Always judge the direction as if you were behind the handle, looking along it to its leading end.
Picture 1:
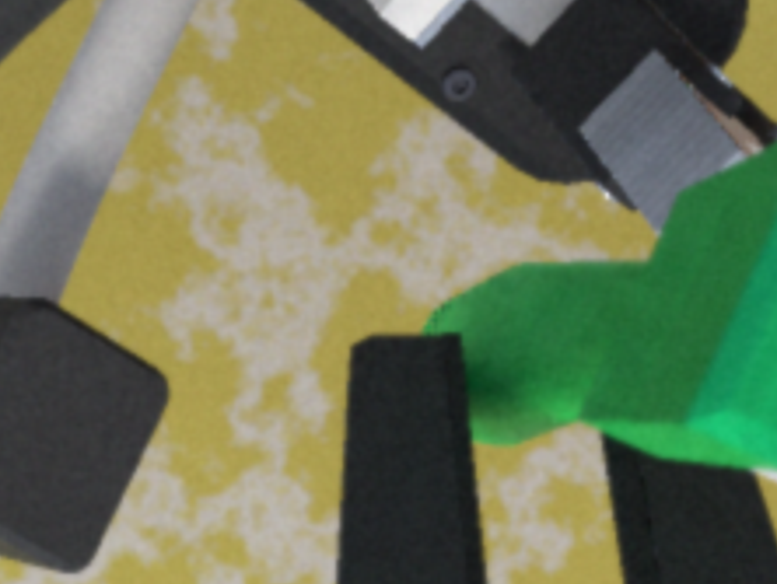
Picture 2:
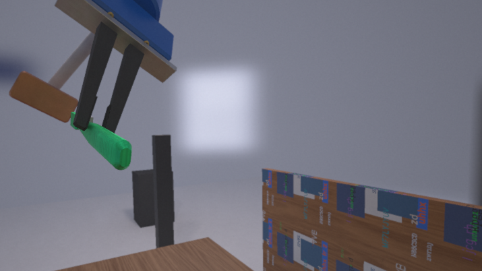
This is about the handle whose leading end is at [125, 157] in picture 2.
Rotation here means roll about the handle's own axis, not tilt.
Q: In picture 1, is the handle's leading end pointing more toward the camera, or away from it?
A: away
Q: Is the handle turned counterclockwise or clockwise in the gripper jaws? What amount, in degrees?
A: clockwise, 24°
